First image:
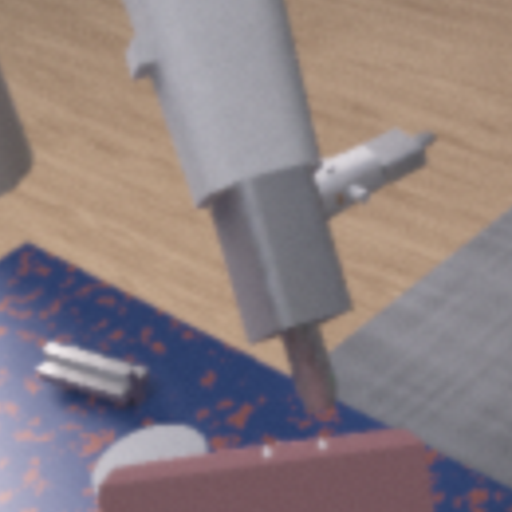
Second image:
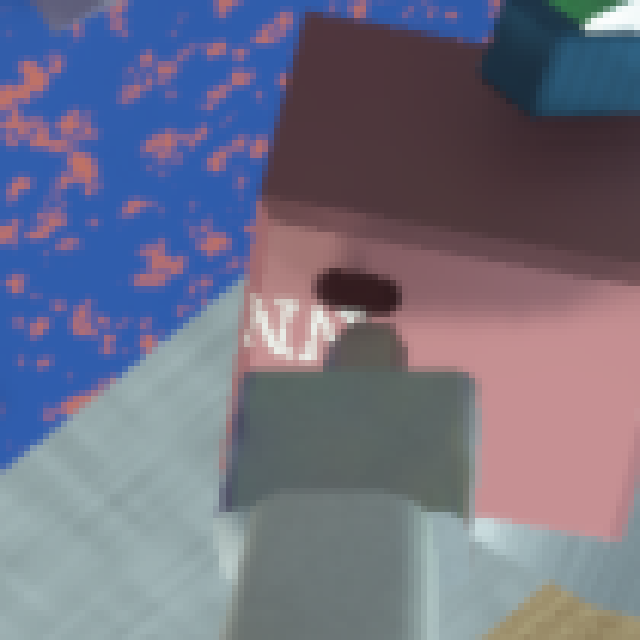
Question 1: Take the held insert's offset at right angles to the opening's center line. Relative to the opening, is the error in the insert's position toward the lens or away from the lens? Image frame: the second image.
Away from the lens
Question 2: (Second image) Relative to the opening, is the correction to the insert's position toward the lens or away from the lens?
Toward the lens
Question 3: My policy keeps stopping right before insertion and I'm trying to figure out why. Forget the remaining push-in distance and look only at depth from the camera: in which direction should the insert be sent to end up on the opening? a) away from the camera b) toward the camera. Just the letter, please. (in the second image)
b
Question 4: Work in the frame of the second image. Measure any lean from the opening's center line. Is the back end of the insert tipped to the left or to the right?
right
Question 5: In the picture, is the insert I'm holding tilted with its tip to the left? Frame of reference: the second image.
Yes
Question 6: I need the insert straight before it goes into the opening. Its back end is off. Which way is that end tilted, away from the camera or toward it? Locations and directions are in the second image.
Away from the camera.
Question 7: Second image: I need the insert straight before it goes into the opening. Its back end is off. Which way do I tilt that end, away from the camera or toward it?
Toward the camera.
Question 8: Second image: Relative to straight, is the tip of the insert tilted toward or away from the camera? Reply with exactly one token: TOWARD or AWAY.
TOWARD
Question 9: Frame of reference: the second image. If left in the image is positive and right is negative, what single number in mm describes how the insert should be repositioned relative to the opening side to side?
+1.3 mm
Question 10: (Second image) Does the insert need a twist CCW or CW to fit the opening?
It needs a 12° twist CW.
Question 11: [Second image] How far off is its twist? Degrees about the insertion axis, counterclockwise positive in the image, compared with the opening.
+12
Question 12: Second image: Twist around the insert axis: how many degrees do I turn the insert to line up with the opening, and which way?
12°, clockwise
